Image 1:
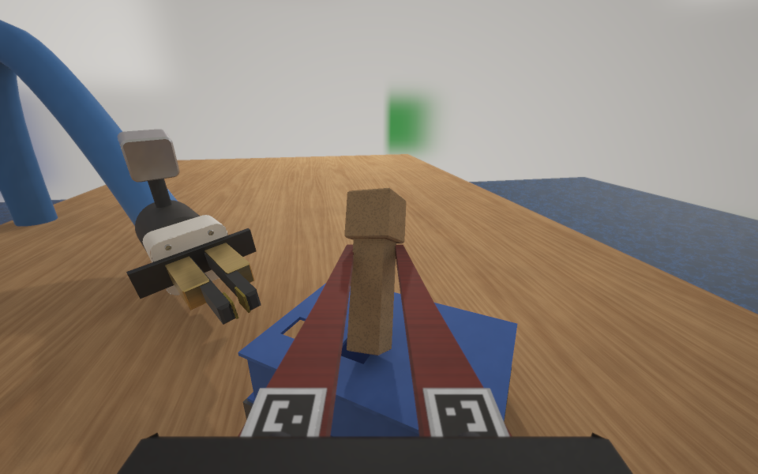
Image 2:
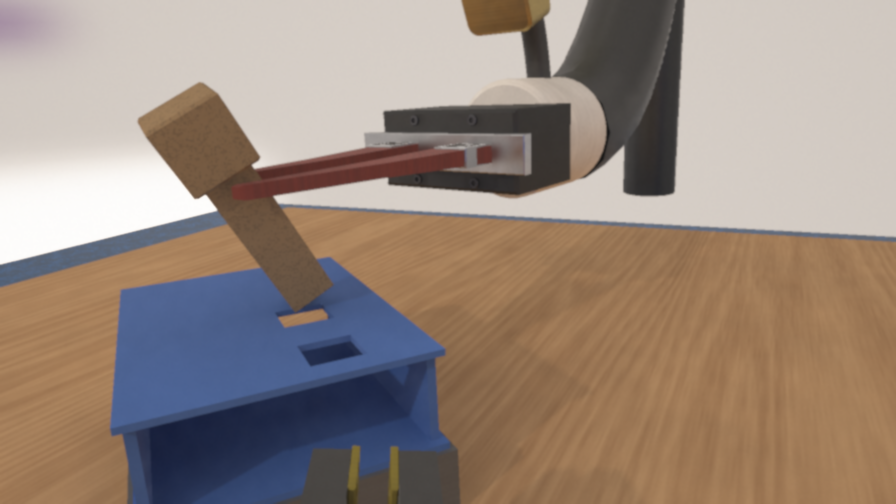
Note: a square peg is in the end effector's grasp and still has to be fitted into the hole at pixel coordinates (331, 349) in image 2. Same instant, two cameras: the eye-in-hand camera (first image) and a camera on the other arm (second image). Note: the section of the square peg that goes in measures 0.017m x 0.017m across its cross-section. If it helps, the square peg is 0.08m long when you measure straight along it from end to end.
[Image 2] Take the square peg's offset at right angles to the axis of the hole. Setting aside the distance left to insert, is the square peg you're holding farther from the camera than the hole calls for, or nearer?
Farther
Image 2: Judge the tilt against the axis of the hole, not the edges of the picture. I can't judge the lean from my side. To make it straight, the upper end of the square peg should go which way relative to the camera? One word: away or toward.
away
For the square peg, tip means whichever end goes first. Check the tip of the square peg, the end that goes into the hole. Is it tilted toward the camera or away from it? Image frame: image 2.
Away from it
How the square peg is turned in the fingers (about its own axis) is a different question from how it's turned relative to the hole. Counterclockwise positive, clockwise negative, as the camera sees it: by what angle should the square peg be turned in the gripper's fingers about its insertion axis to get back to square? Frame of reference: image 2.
24°
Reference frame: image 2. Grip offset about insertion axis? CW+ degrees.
+24°
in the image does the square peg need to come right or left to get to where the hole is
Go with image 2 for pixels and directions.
right
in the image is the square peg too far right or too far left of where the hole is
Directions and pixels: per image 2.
too far left
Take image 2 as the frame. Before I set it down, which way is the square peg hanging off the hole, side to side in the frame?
Left
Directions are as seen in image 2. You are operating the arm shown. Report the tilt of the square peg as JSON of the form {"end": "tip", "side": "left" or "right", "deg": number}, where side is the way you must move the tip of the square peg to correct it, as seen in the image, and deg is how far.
{"end": "tip", "side": "left", "deg": 25}
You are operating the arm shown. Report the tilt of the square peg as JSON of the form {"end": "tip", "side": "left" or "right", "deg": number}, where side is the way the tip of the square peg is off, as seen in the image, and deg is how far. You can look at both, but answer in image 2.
{"end": "tip", "side": "right", "deg": 25}
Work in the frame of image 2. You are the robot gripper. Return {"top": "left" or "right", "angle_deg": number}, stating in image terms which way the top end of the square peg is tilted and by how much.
{"top": "left", "angle_deg": 25}
